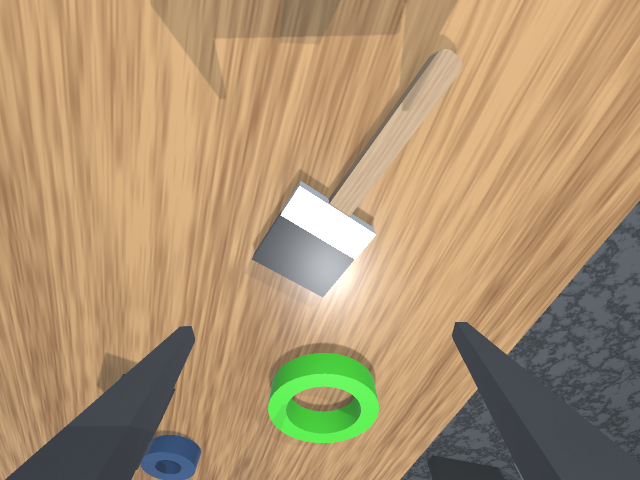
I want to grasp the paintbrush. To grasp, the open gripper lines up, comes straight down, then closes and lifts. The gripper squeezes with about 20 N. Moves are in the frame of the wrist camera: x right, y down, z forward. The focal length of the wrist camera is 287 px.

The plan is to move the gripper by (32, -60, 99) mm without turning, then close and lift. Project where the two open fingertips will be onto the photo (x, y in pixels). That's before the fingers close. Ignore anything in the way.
(296, 207) and (434, 205)

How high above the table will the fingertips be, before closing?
5 mm

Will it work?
No

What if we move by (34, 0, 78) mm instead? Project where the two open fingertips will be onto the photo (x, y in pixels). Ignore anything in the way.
(295, 294) and (449, 292)

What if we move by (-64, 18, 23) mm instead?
(78, 356) and (294, 352)
